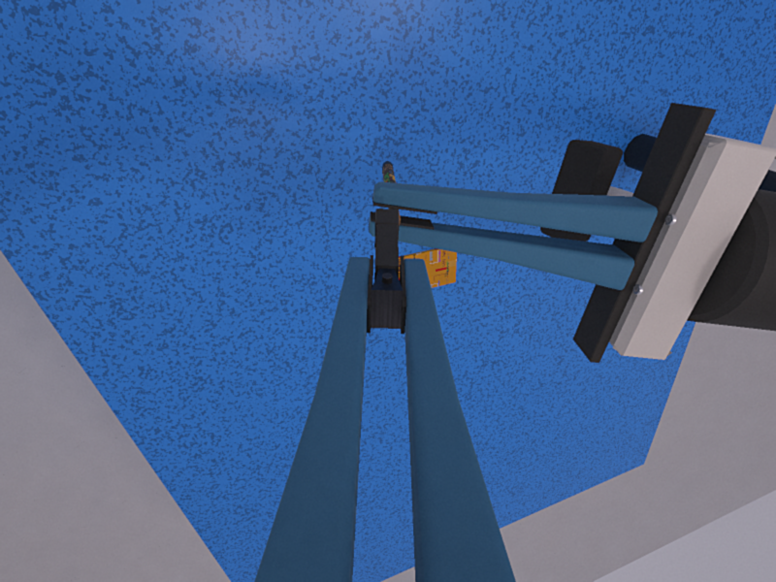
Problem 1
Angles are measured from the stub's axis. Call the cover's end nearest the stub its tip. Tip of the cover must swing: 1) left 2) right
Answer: 1

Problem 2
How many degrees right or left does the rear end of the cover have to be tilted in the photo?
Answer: 3° right.

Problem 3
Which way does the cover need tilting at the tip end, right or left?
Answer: Left

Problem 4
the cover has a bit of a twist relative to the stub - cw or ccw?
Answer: ccw

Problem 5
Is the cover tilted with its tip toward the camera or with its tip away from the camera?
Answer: It's tilted 8° with its tip toward the camera.

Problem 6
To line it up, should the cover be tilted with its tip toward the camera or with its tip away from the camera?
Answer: Tilt it 8° with its tip away from the camera.

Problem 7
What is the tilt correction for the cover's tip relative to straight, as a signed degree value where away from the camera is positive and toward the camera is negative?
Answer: +8°

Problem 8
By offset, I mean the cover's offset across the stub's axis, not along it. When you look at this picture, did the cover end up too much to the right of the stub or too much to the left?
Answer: left

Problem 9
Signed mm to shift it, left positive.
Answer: -3.5 mm

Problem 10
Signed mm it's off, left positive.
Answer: 3.5 mm

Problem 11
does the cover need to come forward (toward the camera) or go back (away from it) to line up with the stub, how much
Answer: back, 2.0 mm

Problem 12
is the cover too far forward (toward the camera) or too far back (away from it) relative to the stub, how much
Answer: too far forward, 2.0 mm

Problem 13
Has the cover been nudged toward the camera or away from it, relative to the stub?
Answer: Toward it
